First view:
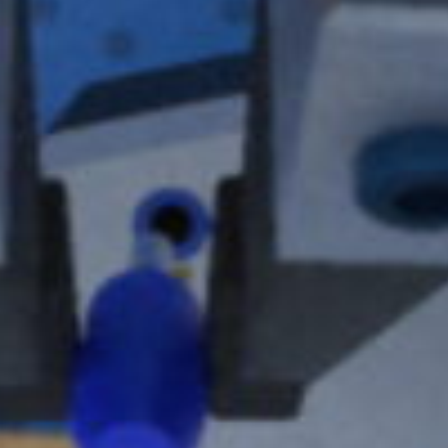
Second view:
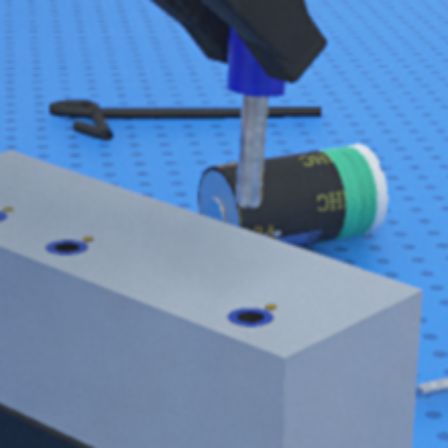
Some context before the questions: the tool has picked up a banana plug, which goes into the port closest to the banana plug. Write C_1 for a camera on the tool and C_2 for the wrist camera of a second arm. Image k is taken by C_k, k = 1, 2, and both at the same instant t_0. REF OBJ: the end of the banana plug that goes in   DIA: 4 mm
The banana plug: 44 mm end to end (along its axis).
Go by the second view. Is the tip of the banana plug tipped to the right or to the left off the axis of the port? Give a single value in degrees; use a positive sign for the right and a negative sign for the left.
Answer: -4
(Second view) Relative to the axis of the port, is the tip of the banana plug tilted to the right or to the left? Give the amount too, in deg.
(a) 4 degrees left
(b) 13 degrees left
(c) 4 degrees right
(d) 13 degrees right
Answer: a
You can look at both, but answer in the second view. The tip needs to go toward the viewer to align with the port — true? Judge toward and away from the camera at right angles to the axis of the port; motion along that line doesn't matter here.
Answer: no
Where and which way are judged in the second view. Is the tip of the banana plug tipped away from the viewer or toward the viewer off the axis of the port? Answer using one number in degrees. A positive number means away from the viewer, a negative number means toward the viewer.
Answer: -4
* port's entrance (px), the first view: (171, 225)
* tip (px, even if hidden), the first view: (149, 252)
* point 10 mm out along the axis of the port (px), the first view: (167, 245)
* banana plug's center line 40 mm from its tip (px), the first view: (136, 438)
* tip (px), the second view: (248, 205)
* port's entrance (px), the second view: (250, 317)
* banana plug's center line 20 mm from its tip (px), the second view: (256, 77)
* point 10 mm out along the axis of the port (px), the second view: (250, 261)
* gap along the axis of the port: 20 mm
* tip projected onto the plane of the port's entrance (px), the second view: (247, 321)
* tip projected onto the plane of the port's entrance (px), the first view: (159, 211)
